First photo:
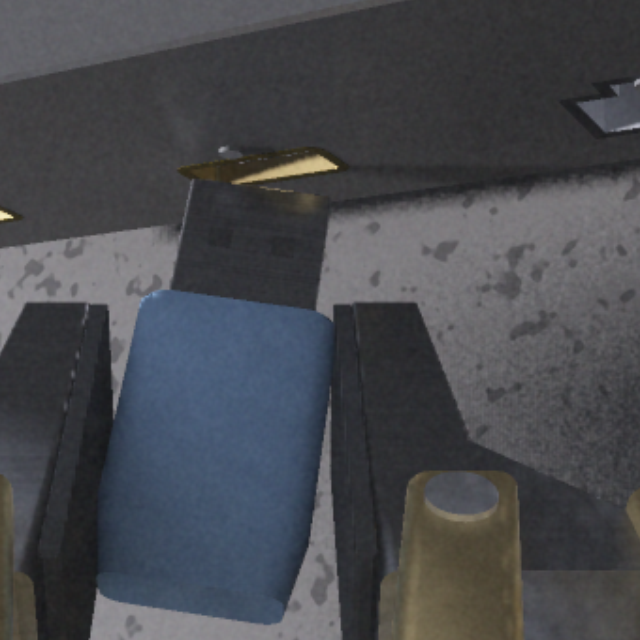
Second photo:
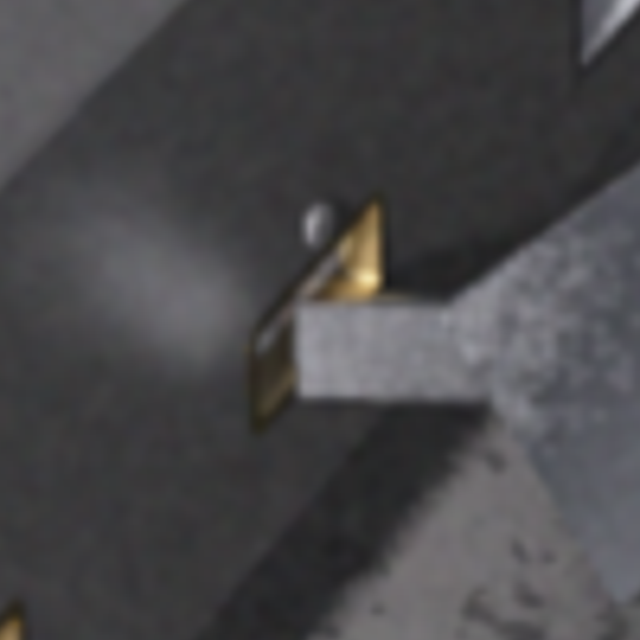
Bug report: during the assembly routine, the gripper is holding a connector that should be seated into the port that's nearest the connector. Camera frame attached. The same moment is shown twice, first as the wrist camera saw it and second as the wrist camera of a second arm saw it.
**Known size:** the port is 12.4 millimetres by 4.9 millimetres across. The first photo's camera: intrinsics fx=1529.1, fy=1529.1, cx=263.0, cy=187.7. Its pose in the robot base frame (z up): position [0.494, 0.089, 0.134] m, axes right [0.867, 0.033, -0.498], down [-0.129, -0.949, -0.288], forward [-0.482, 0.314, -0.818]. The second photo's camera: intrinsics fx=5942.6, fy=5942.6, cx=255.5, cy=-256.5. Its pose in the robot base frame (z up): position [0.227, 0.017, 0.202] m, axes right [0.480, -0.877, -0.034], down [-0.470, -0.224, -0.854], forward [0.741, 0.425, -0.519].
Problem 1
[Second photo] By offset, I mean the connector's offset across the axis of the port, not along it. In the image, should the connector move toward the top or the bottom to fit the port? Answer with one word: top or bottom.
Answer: top

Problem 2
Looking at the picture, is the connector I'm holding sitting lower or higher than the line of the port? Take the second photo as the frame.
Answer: lower

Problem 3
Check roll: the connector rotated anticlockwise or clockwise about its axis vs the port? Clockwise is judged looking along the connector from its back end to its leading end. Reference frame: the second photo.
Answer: Clockwise

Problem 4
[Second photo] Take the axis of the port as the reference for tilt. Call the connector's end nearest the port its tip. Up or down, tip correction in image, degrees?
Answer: Up 14°

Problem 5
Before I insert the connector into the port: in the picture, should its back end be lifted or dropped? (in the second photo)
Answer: Dropped

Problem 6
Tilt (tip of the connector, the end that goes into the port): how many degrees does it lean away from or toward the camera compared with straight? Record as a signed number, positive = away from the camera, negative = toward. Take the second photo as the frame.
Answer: 10°
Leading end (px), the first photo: (261, 200)
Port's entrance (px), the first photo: (262, 169)
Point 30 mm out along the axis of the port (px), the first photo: (249, 524)
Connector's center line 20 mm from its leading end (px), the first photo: (223, 409)
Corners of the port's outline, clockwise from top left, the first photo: (186, 170), (312, 150), (339, 167), (215, 186)
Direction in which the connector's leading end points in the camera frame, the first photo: [0.15, -0.82, 0.55]
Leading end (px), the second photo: (359, 343)
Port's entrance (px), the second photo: (318, 311)
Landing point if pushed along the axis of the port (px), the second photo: (314, 329)
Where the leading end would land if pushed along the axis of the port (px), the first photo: (262, 172)

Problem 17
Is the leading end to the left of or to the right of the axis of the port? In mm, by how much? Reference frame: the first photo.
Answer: 0.0 mm
